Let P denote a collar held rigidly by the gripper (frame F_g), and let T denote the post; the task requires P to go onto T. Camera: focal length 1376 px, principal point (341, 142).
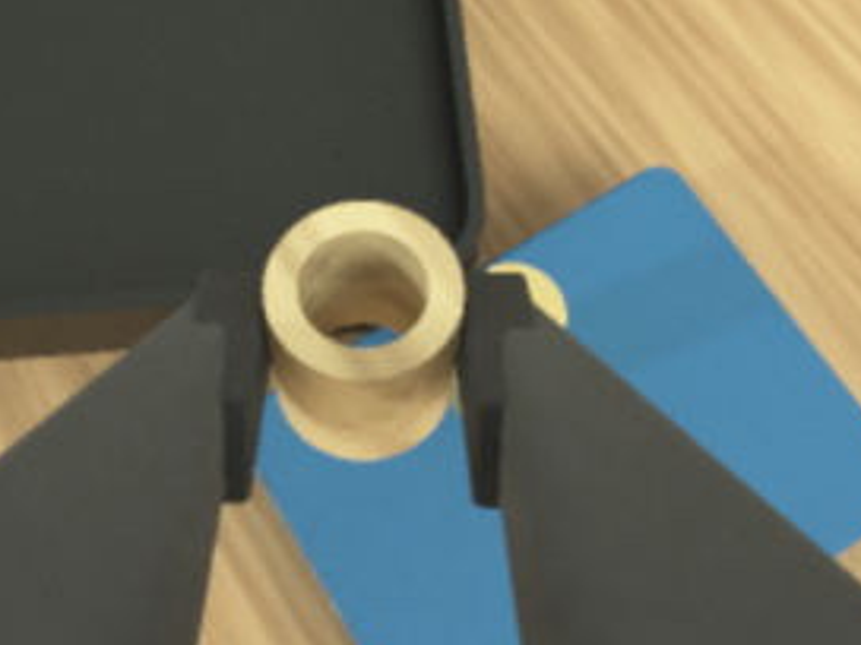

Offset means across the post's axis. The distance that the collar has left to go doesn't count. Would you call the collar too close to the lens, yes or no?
Yes
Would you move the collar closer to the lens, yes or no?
No
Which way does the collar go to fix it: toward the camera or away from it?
Away from the camera, 13.2 mm.
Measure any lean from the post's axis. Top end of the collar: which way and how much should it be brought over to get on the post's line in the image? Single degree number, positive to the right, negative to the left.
2°
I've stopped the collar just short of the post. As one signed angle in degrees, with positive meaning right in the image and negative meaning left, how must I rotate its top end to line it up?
2°
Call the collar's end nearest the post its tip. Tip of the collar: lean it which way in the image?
Left
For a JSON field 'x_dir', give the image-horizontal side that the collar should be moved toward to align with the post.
right
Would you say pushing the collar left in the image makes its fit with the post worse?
Yes
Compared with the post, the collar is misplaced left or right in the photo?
Left
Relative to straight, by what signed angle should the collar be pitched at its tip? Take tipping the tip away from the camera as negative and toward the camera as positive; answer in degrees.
-8°
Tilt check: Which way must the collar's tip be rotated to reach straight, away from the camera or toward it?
The tip must be rotated 8° away from the camera.
